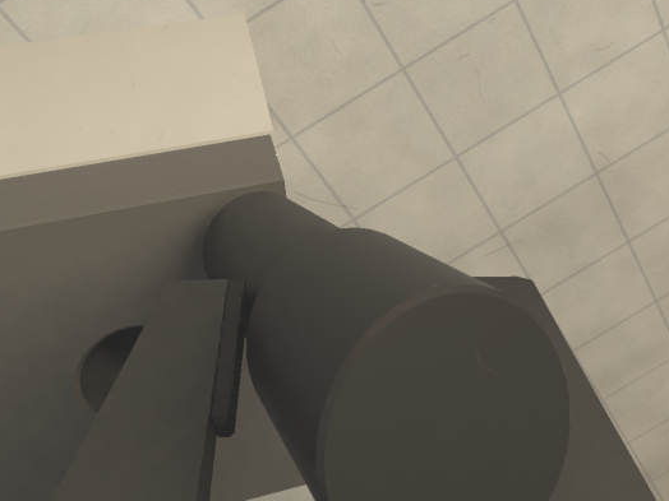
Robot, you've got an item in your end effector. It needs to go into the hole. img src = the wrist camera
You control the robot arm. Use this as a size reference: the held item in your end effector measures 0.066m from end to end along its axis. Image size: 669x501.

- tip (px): [258, 247]
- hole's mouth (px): [137, 379]
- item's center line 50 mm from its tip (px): [374, 357]
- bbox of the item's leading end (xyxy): [203, 191, 311, 304]
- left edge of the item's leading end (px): [202, 252]
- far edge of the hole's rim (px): [138, 427]
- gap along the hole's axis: 6 mm
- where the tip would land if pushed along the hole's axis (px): [255, 232]
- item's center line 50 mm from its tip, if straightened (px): [300, 492]
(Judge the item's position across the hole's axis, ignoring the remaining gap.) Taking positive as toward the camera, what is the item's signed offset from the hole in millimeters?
+27 mm
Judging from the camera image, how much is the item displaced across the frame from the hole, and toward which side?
21 mm toward the right
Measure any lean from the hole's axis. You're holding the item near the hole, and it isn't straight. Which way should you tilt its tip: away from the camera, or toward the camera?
toward
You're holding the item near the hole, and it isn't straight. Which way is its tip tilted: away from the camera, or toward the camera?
away
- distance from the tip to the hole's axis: 34 mm
